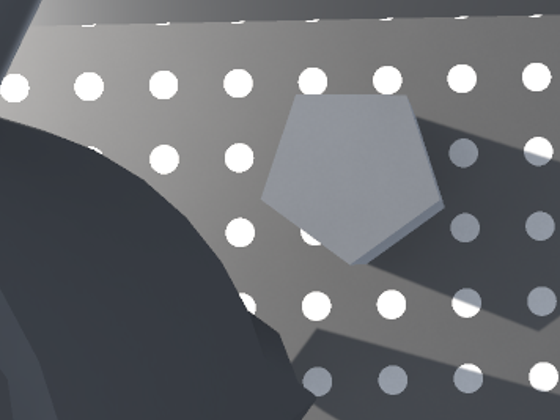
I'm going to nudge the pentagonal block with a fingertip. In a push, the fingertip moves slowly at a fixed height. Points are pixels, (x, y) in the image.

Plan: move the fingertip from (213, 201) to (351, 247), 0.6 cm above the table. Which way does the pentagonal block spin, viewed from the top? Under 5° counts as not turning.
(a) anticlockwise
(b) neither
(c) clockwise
a
